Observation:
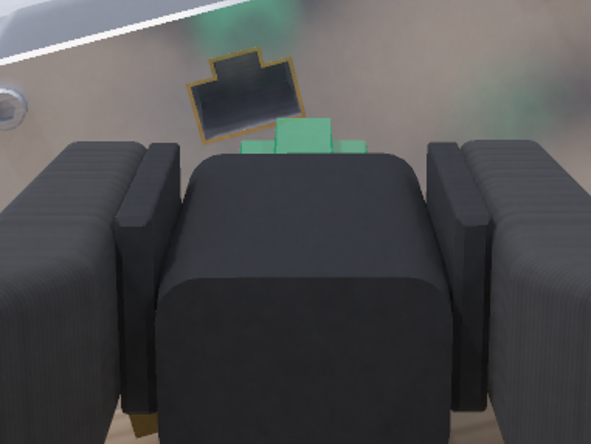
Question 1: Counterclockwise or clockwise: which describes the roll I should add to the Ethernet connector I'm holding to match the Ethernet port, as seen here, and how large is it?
Counterclockwise, 14°.
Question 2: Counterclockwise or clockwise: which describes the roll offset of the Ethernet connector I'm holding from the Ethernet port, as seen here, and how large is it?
Clockwise, 14°.
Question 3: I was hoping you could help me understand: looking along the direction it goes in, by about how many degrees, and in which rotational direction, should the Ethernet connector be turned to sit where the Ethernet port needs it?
14° counterclockwise
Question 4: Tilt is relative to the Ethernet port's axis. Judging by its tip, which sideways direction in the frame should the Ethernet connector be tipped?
Left
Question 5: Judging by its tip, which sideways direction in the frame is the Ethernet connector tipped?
Right
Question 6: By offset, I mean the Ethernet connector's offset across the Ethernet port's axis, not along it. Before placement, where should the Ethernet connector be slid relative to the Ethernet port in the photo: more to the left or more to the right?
It should be slid more to the left.
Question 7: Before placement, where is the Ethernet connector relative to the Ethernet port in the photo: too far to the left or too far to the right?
It's too far to the right.
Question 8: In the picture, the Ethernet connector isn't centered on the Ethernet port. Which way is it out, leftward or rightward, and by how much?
Rightward, 3.6 mm
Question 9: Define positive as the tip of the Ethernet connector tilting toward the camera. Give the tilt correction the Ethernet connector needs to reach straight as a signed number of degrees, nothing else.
4
